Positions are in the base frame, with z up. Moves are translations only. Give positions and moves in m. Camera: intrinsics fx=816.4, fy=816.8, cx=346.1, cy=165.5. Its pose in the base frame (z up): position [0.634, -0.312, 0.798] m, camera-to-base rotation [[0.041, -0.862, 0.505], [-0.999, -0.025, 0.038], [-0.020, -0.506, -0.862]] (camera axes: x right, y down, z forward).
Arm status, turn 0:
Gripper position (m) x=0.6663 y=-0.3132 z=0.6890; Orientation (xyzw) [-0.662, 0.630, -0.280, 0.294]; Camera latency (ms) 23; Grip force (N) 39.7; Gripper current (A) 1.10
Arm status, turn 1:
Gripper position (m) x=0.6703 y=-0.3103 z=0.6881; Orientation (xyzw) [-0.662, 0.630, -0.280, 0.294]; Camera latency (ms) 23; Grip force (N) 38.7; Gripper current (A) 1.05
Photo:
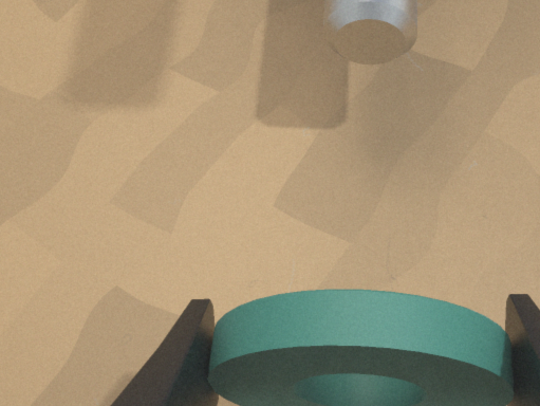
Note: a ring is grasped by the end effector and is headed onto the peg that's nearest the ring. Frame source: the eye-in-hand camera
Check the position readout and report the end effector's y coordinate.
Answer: -0.3103 m
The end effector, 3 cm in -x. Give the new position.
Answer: x=0.6403 y=-0.3103 z=0.6881
